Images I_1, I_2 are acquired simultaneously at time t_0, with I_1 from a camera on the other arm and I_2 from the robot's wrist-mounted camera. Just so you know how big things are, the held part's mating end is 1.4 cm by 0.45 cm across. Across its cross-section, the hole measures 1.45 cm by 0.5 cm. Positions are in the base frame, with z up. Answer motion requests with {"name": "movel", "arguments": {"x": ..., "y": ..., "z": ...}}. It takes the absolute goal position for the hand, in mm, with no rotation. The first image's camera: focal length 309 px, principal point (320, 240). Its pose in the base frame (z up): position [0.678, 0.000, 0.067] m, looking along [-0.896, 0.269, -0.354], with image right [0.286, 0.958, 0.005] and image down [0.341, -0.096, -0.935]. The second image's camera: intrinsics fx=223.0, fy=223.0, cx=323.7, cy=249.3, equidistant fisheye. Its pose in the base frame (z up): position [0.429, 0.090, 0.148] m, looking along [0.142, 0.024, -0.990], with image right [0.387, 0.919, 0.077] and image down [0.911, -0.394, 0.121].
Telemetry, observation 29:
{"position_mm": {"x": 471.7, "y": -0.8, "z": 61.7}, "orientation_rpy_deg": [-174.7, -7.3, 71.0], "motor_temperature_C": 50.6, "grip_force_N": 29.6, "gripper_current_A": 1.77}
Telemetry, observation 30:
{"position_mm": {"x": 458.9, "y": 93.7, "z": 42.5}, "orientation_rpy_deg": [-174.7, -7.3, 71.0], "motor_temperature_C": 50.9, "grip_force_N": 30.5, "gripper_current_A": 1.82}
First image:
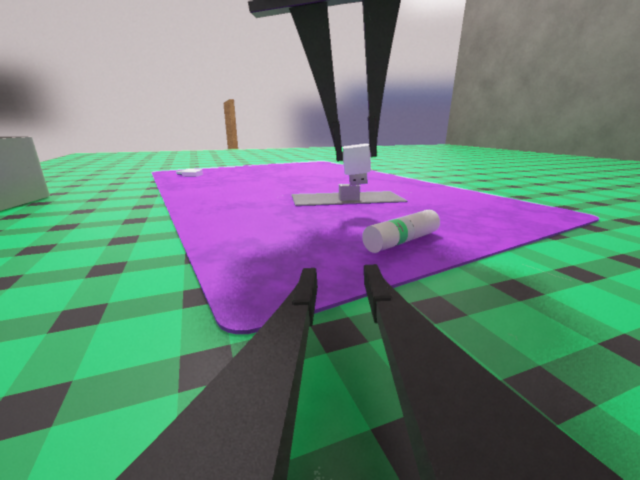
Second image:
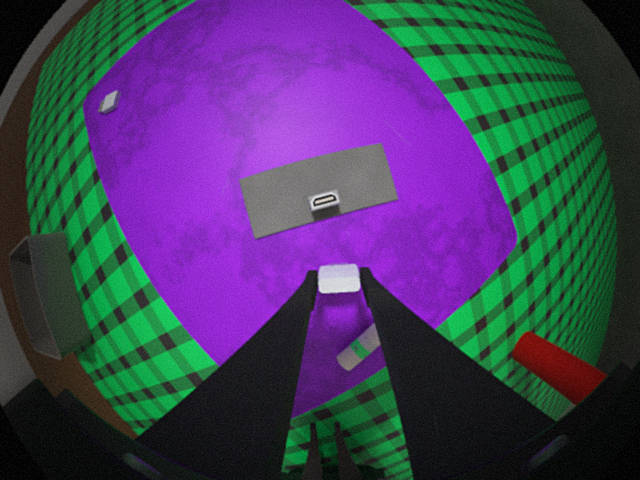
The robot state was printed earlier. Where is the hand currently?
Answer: {"x": 458.9, "y": 93.7, "z": 42.5}

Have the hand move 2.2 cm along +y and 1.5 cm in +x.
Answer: {"name": "movel", "arguments": {"x": 473.9, "y": 115.7, "z": 42.5}}

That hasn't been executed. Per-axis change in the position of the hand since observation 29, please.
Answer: {"x": -12.8, "y": 94.5, "z": -19.2}
